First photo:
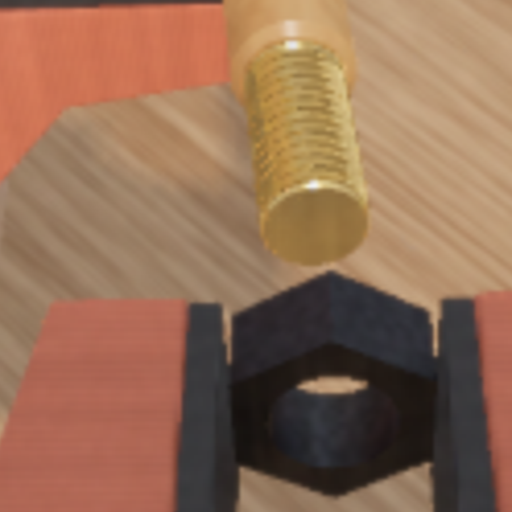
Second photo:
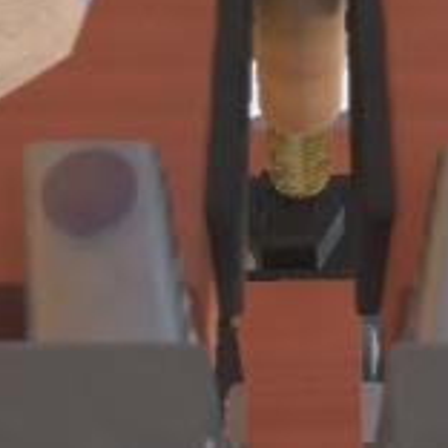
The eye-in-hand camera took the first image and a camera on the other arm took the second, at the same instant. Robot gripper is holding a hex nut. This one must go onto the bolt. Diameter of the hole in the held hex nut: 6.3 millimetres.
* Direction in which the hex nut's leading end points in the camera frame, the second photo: [-0.04, -0.65, -0.76]
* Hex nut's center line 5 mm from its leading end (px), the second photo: (291, 232)
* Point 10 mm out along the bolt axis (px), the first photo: (336, 368)
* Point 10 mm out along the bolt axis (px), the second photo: (299, 217)
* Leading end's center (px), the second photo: (288, 207)
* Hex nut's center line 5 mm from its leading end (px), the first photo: (333, 423)
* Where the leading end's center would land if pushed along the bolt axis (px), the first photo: (317, 244)
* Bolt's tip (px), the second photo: (299, 171)
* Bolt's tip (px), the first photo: (315, 227)
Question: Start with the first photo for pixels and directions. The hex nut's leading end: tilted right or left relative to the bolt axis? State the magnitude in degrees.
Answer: Right, 5°
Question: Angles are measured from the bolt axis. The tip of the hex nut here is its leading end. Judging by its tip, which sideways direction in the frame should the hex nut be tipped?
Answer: Left
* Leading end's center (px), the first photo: (332, 349)
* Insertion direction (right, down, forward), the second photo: [0.00, -0.58, -0.82]
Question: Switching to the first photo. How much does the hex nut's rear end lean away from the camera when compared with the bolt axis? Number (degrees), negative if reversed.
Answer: -3
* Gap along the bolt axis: 7.7 mm
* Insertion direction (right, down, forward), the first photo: [-0.11, -0.79, 0.60]
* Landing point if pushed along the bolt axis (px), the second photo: (288, 171)
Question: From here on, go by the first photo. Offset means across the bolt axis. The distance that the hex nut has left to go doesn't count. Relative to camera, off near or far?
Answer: Far
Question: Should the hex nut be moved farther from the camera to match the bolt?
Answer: No
